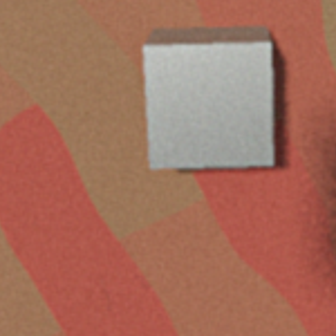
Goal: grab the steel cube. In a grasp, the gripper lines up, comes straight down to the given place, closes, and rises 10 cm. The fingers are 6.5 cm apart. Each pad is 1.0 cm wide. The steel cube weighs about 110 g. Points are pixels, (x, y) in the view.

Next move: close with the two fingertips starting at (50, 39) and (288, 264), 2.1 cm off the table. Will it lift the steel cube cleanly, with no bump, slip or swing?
No.
